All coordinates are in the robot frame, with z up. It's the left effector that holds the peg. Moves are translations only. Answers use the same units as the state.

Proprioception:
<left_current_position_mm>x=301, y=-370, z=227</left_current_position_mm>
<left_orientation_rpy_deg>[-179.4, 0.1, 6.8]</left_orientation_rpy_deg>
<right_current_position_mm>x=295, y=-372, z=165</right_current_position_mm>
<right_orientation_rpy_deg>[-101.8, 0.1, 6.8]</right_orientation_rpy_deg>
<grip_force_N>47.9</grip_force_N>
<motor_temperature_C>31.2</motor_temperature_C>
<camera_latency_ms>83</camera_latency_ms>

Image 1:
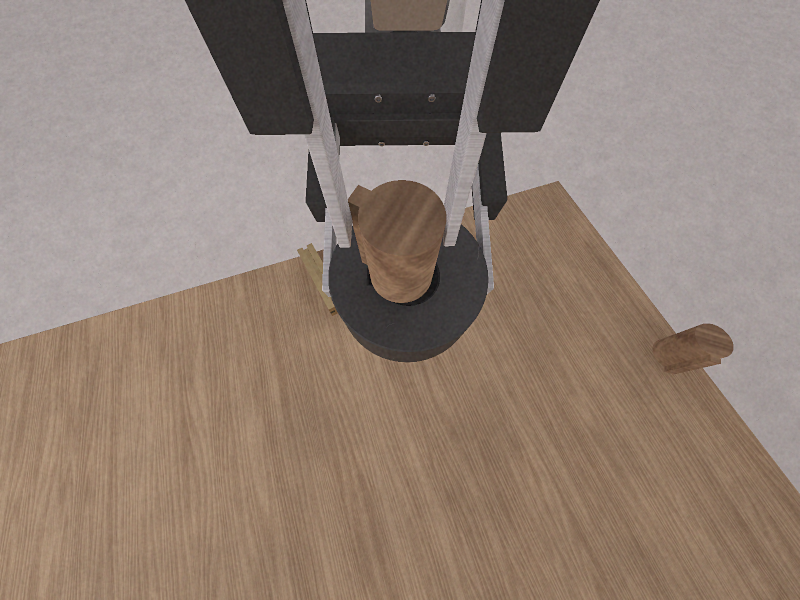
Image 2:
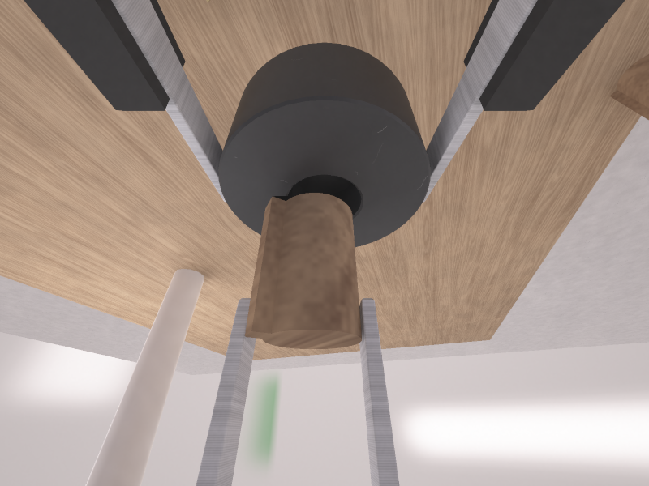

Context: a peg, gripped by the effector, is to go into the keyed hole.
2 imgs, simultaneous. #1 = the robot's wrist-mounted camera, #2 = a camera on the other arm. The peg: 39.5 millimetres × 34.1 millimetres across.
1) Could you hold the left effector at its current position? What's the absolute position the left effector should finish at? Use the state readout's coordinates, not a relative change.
x=301, y=-370, z=227
